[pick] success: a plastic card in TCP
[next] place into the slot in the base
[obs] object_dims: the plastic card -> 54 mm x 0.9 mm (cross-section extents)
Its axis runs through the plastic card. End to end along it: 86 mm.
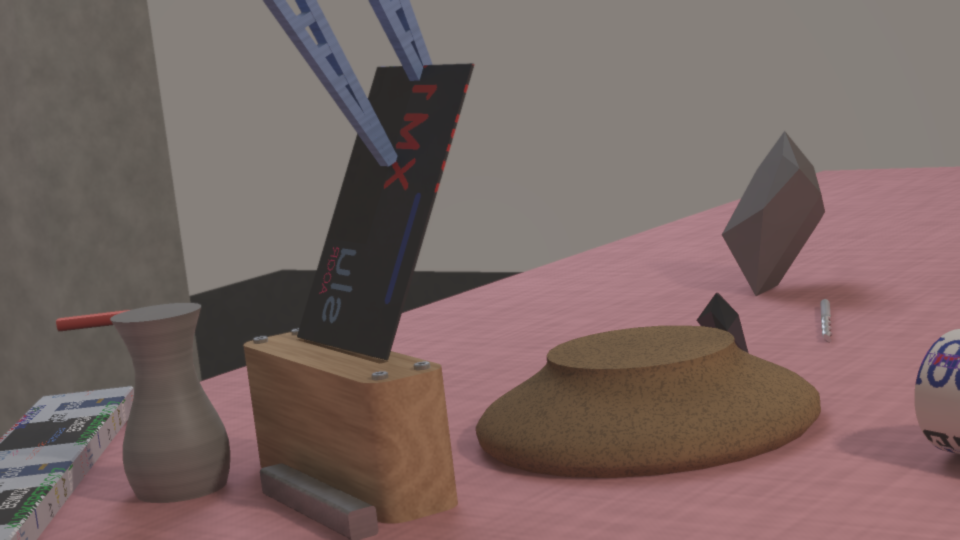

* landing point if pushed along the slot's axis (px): (340, 350)
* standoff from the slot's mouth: 0.5 mm
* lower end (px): (340, 348)
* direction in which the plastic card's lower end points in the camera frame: [-0.28, 0.96, -0.09]
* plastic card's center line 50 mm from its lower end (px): (389, 182)
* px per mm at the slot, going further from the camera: 0.7
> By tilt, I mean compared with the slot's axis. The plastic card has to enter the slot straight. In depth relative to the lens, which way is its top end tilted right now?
Away from the lens
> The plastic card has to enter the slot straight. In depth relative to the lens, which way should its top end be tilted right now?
Toward the lens
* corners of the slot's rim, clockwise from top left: (297, 339), (304, 338), (387, 361), (380, 363)
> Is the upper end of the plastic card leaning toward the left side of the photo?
No
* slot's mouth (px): (340, 350)
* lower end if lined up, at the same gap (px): (339, 348)
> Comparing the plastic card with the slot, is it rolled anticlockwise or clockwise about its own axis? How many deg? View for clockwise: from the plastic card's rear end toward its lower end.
anticlockwise, 3 deg
